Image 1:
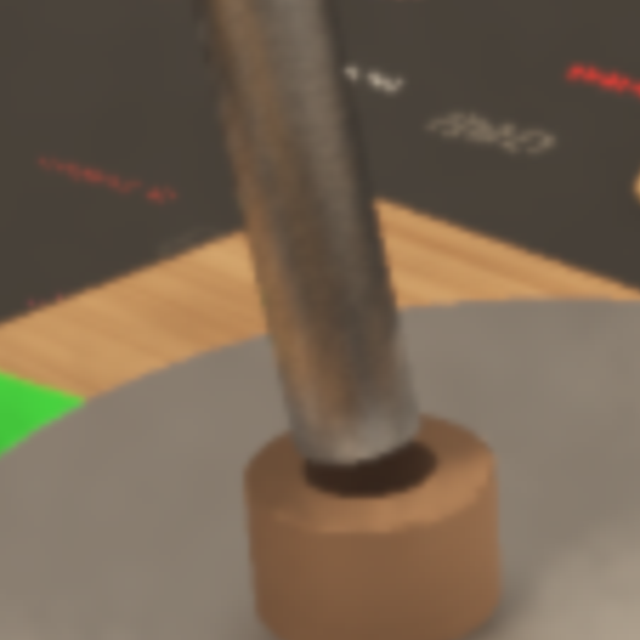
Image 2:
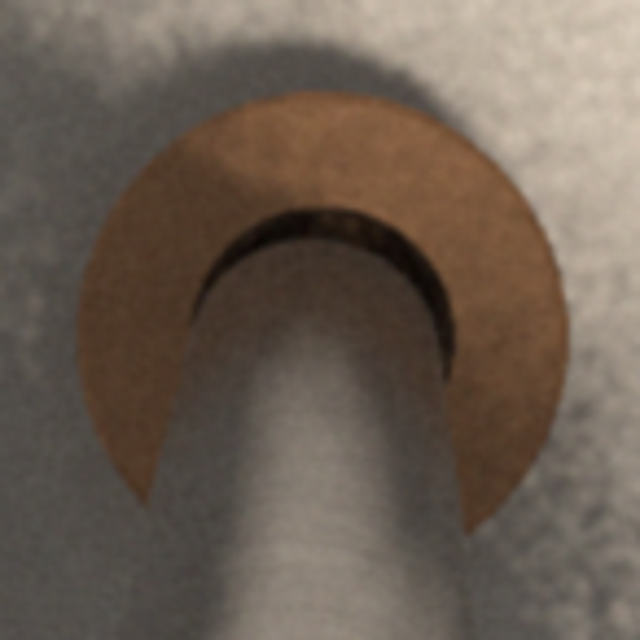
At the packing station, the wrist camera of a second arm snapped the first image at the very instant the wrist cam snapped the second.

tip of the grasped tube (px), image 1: (357, 433)
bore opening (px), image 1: (370, 466)
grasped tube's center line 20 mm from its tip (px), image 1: (310, 216)
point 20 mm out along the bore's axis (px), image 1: (355, 253)
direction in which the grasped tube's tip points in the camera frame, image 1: [0.13, 0.90, 0.43]
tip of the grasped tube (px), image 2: (313, 365)
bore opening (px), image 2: (323, 338)
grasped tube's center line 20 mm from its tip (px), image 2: (308, 454)
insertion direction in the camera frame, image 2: [-0.02, -0.10, 1.00]
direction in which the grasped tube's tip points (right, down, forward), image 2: [-0.02, -0.24, 0.97]
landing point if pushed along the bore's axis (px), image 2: (313, 364)
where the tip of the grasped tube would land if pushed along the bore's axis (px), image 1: (359, 462)
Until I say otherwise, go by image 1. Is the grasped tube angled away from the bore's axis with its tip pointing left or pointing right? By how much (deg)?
7° right
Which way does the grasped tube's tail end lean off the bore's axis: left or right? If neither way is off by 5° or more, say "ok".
left
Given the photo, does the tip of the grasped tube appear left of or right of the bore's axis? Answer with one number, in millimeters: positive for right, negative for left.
-1
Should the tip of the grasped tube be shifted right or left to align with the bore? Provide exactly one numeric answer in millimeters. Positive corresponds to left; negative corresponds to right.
-1
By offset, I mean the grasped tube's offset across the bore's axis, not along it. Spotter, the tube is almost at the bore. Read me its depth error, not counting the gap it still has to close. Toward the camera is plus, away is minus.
-1 mm
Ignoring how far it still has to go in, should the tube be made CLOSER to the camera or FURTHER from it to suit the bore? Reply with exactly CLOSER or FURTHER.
CLOSER
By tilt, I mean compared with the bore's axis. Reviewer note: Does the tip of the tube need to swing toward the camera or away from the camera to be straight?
The tip needs to swing 4° away from the camera.
